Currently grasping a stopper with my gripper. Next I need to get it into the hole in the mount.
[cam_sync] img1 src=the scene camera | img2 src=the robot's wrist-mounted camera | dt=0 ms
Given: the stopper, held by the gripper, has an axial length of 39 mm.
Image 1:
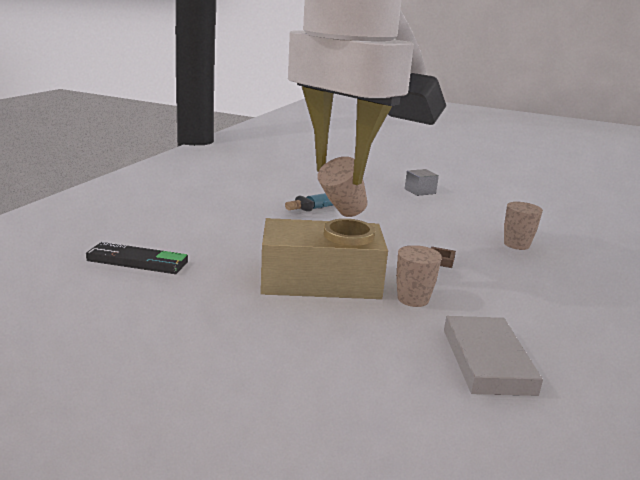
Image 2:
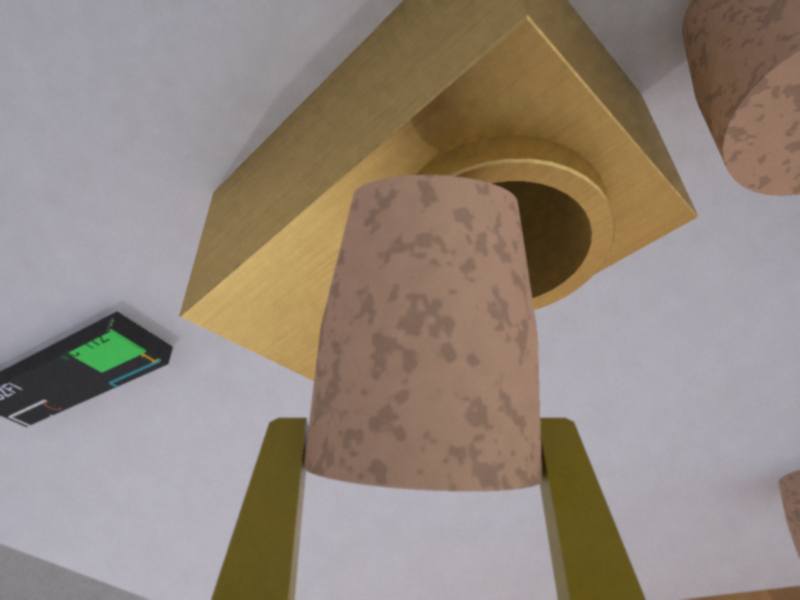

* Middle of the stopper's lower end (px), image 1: (353, 206)
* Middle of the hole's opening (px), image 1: (349, 227)
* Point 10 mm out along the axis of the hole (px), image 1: (350, 215)
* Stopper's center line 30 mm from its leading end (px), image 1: (341, 179)
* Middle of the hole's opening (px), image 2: (503, 249)
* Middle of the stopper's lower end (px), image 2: (434, 202)
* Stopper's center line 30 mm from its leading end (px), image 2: (425, 404)
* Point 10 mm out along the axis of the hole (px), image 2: (509, 290)
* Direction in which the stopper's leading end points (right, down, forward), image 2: [0.05, -0.99, 0.13]
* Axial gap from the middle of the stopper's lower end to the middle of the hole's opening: 9.5 mm
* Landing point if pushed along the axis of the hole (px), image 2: (431, 163)
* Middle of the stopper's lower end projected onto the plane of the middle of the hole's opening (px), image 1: (352, 216)
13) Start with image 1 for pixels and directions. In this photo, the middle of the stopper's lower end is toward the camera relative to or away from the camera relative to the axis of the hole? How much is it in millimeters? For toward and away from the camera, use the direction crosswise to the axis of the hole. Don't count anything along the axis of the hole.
Away, 24.1 mm
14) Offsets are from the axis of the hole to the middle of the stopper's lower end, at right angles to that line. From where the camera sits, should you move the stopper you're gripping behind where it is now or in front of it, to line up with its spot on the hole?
In front
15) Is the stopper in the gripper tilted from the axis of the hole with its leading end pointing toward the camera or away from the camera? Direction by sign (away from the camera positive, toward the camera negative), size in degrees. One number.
24
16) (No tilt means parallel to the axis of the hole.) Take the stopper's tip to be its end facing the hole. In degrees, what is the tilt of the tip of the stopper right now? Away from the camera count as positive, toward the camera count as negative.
+24°
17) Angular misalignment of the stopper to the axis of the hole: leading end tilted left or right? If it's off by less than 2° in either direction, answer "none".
Right
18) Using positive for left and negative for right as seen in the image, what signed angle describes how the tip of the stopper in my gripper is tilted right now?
-22°
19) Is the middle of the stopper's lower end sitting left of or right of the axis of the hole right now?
Right
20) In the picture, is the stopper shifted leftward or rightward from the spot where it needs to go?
It's shifted rightward.
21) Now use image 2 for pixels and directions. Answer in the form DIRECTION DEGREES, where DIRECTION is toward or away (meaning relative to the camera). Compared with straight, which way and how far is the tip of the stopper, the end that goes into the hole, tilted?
toward 31
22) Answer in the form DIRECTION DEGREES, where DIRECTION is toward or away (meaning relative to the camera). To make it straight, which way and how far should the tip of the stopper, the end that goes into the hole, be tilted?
away 31
